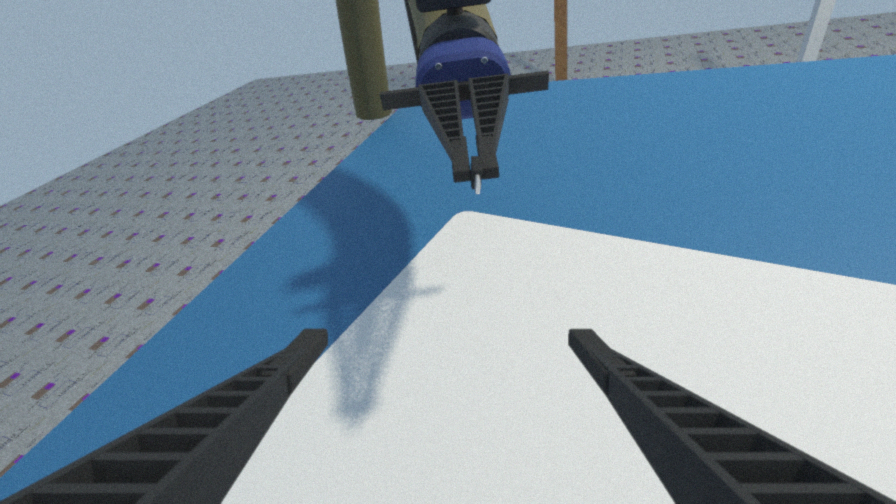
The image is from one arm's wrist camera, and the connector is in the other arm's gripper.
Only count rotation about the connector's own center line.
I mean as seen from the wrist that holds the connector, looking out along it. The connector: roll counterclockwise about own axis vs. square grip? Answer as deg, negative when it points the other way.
8
